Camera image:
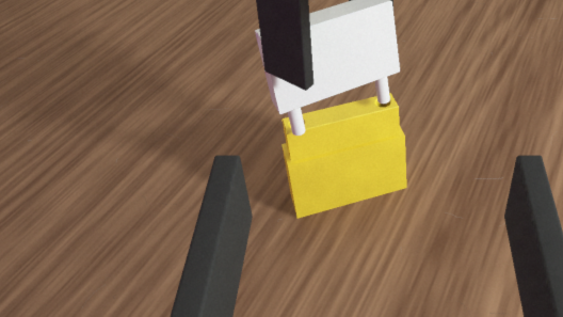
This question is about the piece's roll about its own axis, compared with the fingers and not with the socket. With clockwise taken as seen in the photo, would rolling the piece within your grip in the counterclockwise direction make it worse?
No
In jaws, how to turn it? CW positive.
-30°
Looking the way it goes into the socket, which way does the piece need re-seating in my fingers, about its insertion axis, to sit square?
Counterclockwise
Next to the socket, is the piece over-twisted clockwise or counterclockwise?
counterclockwise
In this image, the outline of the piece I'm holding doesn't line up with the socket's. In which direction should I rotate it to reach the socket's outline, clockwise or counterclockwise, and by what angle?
Clockwise, 8°.
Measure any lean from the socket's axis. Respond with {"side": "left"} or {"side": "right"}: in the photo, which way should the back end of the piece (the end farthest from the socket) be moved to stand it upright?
{"side": "right"}
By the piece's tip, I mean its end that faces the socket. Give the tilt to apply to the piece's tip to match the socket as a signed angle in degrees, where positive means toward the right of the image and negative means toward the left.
-3°
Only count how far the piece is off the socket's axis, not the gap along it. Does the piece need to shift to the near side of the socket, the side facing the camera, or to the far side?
far
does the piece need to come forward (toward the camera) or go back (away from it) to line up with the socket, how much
back, 8 mm
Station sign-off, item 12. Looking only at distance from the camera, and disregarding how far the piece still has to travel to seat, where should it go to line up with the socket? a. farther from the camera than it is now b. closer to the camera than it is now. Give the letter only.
a
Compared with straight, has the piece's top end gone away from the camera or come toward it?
Away
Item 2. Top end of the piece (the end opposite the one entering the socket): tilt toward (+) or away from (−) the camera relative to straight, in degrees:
-4°
